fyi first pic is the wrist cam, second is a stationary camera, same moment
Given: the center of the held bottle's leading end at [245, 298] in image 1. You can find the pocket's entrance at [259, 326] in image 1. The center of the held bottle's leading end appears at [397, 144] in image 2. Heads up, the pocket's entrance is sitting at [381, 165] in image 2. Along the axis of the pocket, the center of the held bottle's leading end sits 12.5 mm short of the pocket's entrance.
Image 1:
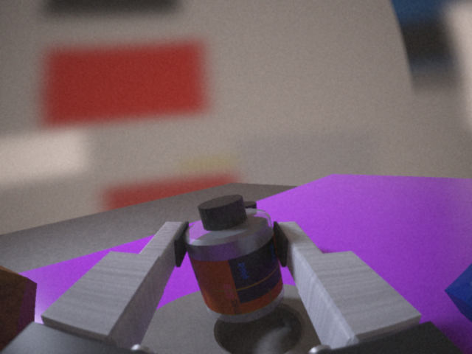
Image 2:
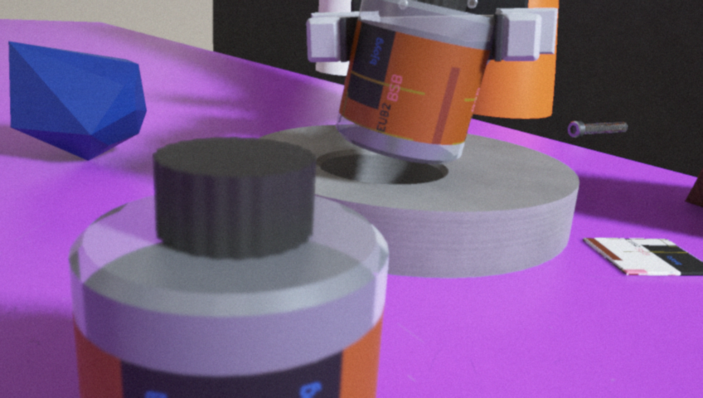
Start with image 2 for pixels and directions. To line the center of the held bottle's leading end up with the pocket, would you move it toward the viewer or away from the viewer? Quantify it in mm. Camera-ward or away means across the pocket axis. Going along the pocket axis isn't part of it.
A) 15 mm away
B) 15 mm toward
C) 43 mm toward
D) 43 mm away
A
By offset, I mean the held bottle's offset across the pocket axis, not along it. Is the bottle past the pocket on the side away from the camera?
No
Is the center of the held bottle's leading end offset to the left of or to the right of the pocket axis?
right
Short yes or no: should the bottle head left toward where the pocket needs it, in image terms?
Yes
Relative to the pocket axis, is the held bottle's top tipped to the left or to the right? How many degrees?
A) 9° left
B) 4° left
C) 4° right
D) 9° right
D
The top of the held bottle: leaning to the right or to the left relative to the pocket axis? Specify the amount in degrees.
9° right
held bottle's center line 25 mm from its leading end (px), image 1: [236, 264]
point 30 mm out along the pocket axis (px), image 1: [257, 286]
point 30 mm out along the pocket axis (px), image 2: [387, 91]
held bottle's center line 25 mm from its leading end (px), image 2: [413, 79]
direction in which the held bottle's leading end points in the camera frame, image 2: [-0.21, 0.92, 0.32]
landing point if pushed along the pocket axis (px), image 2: [394, 175]
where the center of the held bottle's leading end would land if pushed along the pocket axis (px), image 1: [246, 313]
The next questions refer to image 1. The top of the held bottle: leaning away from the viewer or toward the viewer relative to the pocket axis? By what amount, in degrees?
1° toward
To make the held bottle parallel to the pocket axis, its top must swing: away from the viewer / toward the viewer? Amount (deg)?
1° away
